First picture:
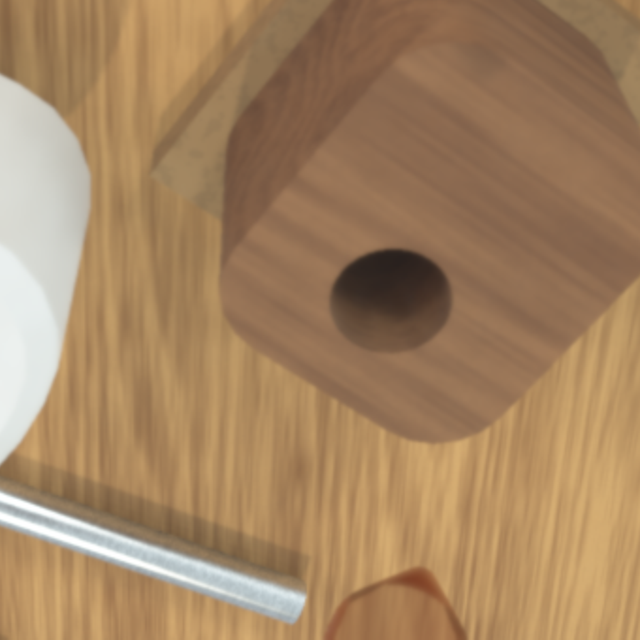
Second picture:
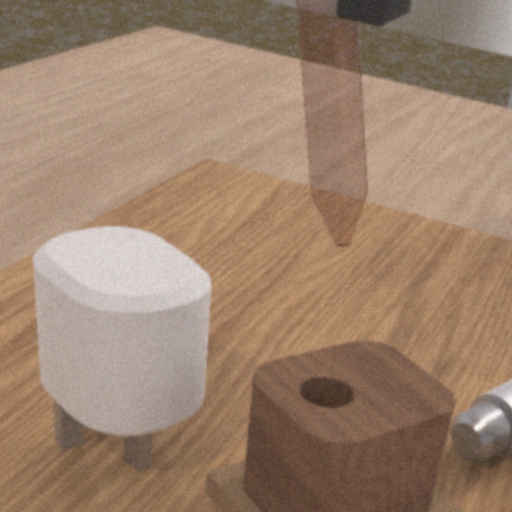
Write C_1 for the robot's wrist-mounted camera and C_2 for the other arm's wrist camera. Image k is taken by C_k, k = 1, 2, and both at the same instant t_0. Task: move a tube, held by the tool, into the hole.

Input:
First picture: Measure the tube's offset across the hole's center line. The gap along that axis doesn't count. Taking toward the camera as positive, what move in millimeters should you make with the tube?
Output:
4.4 mm
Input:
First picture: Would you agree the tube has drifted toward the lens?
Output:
No
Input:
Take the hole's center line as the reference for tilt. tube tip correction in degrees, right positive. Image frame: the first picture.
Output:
-14
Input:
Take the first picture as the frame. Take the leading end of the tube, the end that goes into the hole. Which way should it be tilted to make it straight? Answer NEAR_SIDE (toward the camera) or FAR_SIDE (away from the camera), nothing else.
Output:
NEAR_SIDE
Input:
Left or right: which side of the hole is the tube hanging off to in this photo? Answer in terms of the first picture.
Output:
left
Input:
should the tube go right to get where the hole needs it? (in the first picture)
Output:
yes
